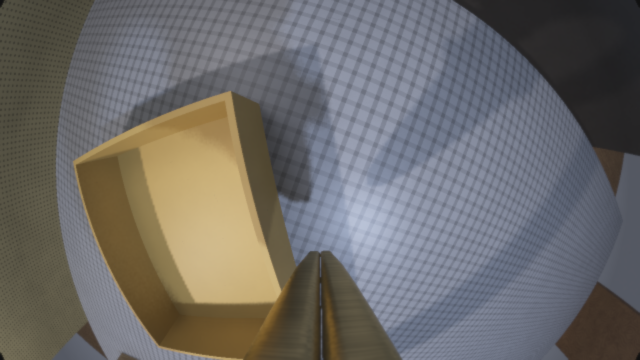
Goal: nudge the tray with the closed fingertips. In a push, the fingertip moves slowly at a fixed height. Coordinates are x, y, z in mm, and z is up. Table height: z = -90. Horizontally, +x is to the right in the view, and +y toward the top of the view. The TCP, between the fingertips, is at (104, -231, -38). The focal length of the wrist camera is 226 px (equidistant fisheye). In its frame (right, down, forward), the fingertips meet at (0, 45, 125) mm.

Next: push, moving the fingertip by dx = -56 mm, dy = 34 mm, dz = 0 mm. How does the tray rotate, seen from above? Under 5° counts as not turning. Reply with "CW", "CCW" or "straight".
CCW

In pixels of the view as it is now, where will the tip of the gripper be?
(219, 201)

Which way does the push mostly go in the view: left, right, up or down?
left

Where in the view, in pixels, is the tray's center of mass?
(191, 249)
